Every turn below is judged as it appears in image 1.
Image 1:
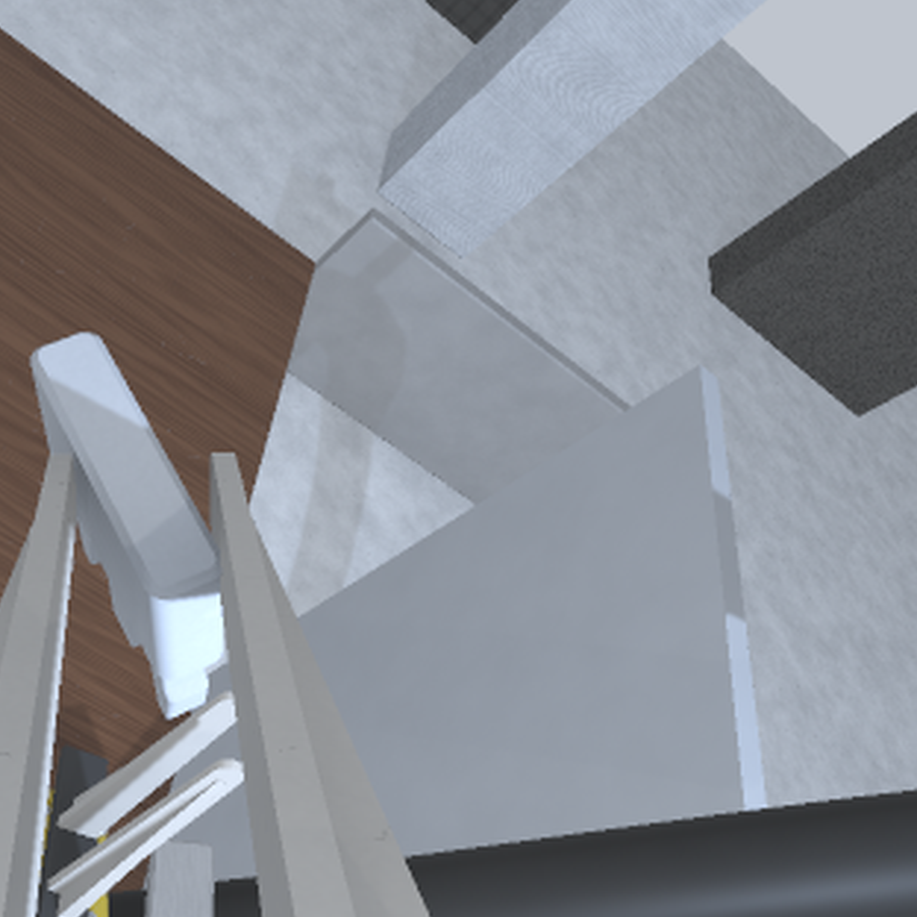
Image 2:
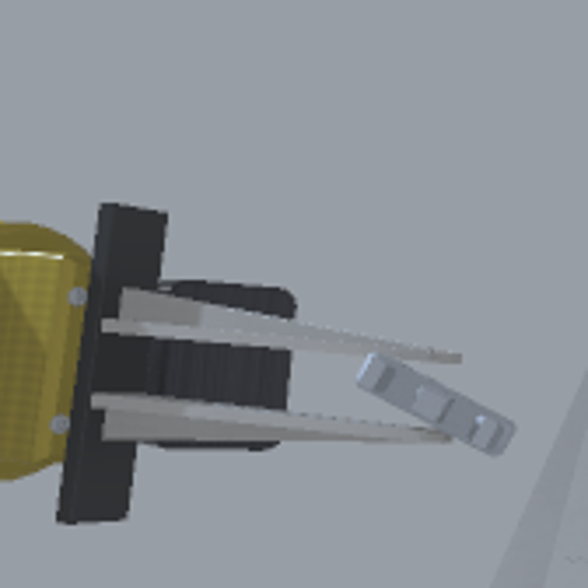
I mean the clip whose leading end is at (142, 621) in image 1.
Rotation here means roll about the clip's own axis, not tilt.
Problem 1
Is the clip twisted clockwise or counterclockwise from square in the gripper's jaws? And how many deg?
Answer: counterclockwise, 23.4 degrees
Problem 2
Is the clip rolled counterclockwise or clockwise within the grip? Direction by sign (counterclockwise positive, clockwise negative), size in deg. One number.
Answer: 23.4
